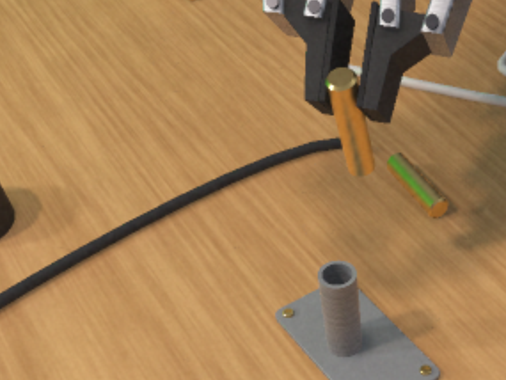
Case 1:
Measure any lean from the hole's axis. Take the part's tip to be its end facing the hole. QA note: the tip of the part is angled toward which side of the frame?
Right
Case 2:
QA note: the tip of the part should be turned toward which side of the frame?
Left
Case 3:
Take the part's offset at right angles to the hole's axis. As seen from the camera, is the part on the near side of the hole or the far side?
far
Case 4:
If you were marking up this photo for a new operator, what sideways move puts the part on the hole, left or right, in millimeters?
Left, 13.0 mm
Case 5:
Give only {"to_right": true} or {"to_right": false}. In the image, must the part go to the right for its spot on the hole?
{"to_right": false}
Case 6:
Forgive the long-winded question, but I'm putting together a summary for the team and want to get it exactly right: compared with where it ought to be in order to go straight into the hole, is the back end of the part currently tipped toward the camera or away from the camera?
Toward
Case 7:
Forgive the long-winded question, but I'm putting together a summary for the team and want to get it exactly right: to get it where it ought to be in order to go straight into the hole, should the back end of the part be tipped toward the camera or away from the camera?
Away
